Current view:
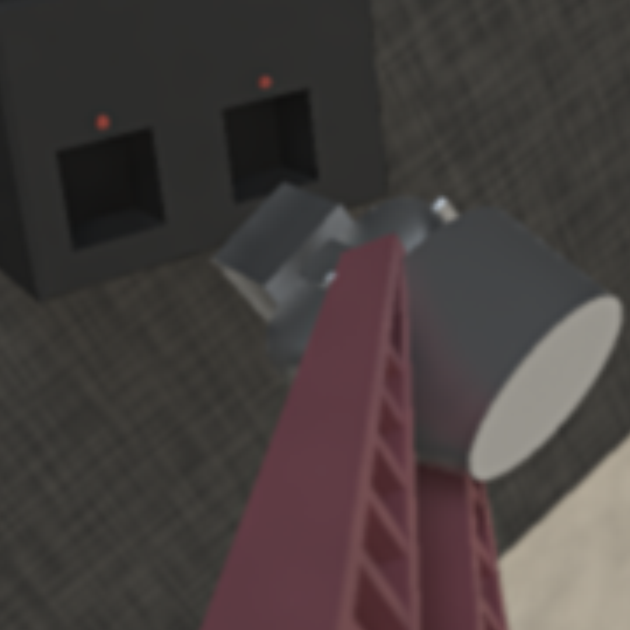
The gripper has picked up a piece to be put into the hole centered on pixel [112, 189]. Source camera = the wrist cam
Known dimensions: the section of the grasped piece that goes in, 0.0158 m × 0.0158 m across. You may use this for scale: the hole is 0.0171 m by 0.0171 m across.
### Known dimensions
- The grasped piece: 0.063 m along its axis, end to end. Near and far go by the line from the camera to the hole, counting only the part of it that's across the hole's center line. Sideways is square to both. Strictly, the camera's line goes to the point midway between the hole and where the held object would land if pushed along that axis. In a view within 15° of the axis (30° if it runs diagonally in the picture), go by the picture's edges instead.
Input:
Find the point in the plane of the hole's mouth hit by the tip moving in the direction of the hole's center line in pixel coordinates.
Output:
[195, 214]
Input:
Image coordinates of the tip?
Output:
[275, 254]
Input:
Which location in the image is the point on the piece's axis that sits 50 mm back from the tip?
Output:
[479, 353]
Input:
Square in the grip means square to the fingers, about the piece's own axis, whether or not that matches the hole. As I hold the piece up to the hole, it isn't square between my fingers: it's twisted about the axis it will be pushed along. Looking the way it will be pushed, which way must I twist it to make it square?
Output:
Clockwise
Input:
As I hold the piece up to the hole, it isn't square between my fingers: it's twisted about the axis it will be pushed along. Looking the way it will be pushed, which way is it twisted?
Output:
Counterclockwise
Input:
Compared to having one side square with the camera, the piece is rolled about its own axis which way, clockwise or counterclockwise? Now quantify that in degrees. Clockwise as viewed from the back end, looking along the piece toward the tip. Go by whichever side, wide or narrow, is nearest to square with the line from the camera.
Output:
clockwise, 20°
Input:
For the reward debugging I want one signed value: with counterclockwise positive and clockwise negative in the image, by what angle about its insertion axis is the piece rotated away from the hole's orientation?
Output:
32°
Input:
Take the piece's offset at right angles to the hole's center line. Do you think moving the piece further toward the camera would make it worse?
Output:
No
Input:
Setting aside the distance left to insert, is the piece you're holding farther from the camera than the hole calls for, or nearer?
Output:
Farther
